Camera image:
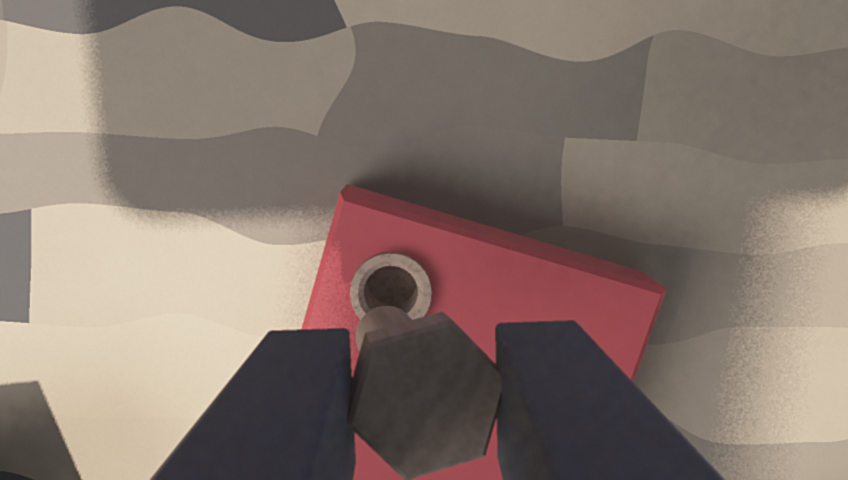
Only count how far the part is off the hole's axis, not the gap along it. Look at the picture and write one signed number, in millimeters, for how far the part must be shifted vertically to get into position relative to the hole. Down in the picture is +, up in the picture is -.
-1.0 mm
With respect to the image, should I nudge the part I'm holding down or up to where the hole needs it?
up
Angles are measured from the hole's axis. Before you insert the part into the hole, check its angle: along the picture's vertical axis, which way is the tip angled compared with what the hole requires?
Down
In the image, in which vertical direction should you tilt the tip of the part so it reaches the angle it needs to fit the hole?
Up
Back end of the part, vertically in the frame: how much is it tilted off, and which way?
5°, up
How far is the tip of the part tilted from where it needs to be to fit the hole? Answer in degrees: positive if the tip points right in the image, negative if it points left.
-9°
